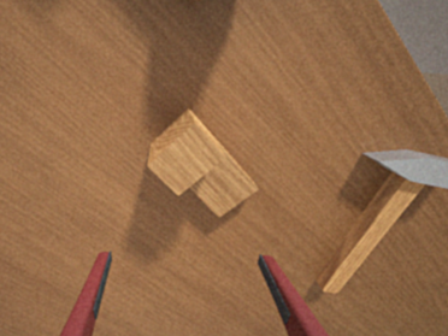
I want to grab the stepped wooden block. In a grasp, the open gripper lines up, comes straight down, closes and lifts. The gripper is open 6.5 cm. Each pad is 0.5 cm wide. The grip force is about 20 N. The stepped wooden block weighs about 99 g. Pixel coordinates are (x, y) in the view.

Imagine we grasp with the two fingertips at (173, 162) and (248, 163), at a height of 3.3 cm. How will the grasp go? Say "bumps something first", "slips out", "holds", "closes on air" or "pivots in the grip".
bumps something first
